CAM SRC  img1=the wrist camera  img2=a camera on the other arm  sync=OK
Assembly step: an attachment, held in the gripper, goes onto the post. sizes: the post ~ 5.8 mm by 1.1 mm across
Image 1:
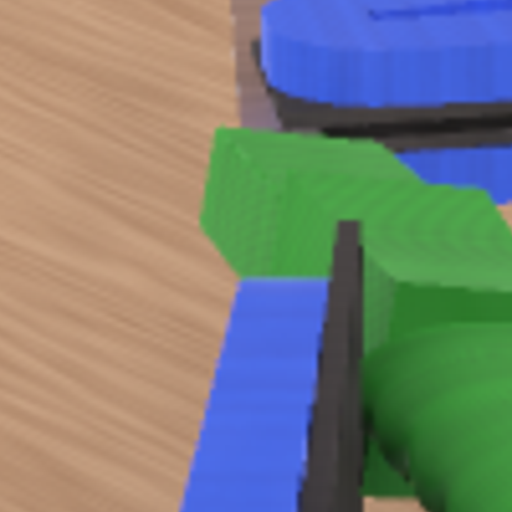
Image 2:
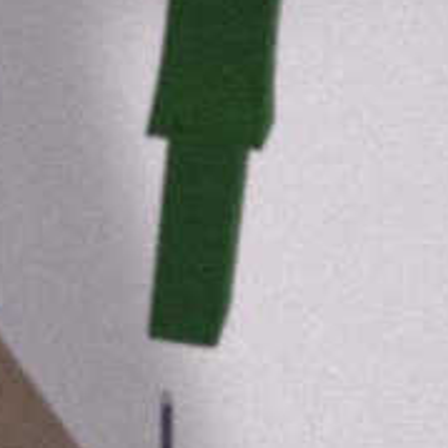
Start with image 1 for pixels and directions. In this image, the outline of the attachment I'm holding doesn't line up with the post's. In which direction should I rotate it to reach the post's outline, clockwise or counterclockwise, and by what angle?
Counterclockwise, 11.2°.
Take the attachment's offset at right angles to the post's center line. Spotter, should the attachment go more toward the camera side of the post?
No
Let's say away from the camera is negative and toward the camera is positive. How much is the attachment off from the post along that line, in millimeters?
+2.4 mm
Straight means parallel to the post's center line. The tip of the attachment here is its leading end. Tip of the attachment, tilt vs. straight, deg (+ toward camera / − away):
-3.8°
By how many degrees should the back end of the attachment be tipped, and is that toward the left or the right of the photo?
11.8°, toward the left.
